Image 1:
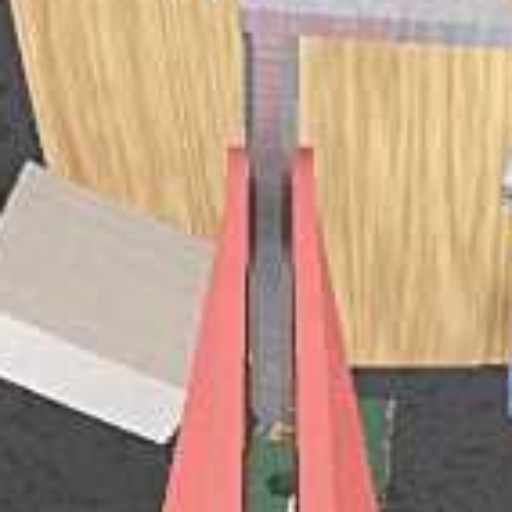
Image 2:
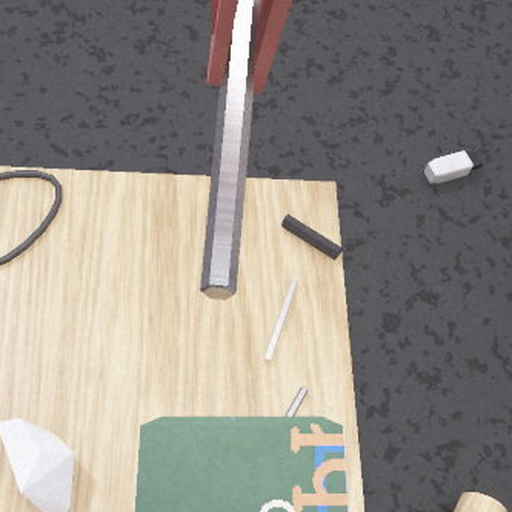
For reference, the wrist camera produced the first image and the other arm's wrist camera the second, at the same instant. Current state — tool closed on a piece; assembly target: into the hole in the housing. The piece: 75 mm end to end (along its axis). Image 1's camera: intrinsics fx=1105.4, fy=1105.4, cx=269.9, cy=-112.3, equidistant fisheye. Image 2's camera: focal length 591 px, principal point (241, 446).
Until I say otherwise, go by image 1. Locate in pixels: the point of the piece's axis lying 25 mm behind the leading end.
(270, 306)

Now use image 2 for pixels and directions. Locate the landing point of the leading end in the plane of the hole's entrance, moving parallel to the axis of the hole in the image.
(215, 456)

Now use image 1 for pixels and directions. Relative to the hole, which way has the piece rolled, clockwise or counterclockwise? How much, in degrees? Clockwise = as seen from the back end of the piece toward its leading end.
4 deg counterclockwise

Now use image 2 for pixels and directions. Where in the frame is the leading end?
(217, 293)

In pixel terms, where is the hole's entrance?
(215, 471)

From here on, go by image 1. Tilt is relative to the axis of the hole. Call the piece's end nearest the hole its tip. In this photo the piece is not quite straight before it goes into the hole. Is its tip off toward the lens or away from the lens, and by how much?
Away from the lens, 11°

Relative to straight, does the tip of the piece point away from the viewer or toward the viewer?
away

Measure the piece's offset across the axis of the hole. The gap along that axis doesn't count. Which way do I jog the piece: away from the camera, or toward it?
away

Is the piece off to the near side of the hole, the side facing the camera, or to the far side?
near

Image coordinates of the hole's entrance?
(284, 484)

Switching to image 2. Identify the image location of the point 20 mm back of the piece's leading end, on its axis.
(228, 174)

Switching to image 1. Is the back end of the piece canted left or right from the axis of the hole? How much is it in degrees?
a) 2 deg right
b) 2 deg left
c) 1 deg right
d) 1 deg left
a

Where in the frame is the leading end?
(270, 409)

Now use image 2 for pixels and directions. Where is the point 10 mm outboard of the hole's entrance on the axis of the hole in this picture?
(216, 408)

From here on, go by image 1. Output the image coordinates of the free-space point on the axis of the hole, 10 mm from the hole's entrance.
(282, 445)

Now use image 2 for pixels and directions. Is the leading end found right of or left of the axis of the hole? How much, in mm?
0.1 mm left
